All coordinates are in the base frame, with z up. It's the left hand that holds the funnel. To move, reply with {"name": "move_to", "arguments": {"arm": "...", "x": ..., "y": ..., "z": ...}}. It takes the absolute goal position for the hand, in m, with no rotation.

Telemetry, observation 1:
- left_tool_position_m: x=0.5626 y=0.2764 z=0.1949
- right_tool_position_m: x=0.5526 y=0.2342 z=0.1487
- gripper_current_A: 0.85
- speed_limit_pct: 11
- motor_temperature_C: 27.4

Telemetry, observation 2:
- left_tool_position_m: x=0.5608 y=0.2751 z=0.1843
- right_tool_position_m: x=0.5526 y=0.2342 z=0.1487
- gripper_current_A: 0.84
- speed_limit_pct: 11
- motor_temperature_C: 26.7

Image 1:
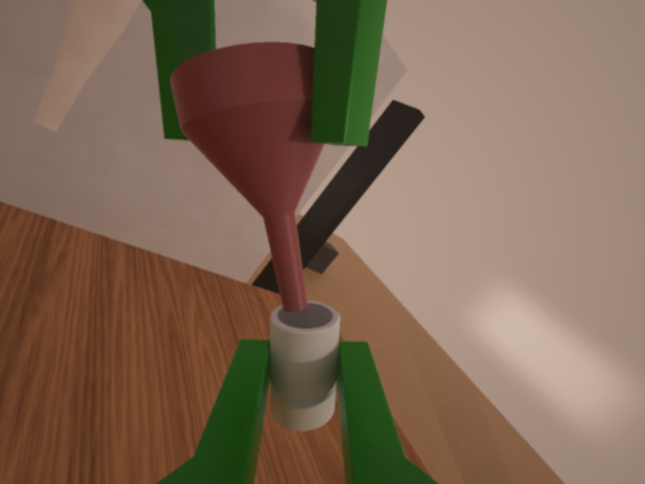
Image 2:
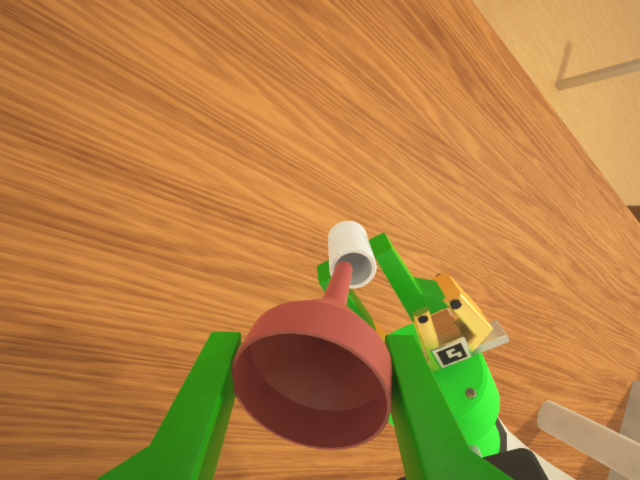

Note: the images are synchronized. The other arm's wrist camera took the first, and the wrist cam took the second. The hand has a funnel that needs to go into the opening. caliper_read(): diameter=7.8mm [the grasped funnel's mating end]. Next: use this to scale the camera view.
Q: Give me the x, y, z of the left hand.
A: x=0.5608 y=0.2751 z=0.1843
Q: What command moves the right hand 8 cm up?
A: {"name": "move_to", "arguments": {"arm": "right", "x": 0.5526, "y": 0.2342, "z": 0.2287}}
